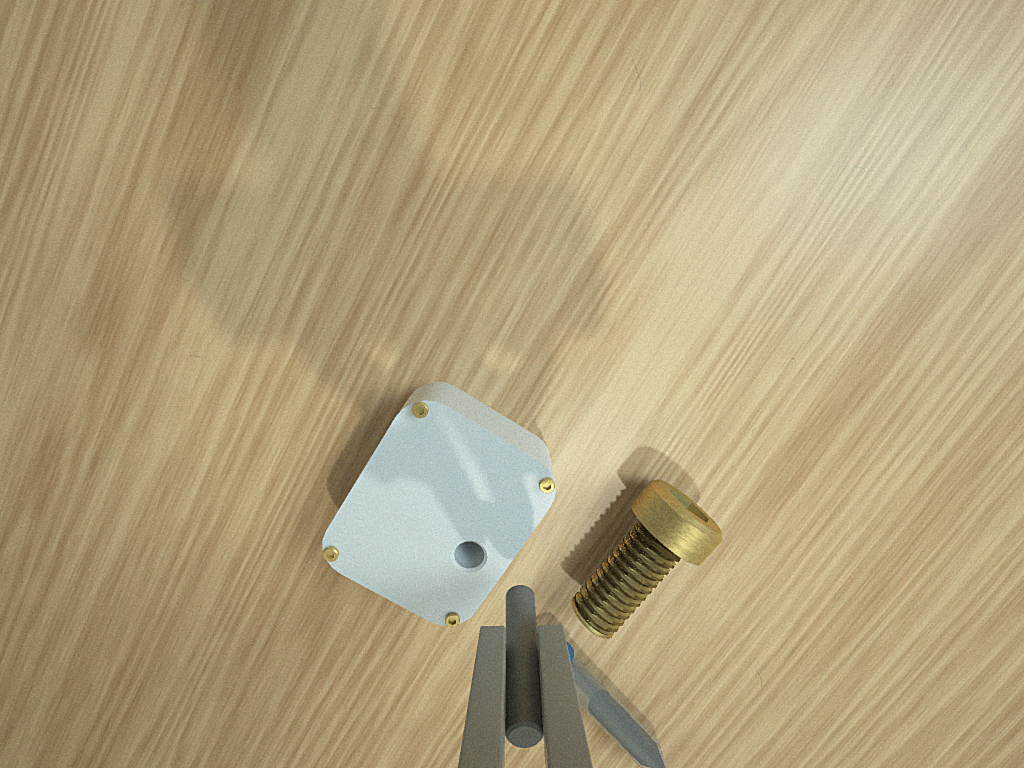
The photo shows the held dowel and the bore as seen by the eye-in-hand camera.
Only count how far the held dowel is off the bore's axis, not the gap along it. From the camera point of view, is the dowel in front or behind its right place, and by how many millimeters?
Behind, 2.3 mm
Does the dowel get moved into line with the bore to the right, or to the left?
left
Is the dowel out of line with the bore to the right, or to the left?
right
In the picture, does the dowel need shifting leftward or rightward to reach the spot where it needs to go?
It needs shifting leftward.
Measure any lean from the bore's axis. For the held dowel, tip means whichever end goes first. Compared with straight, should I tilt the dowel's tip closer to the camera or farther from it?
Farther from the camera.
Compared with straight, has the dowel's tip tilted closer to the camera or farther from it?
Closer to the camera.
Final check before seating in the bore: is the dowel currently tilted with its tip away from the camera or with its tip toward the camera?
It is tilted with its tip 9° toward the camera.
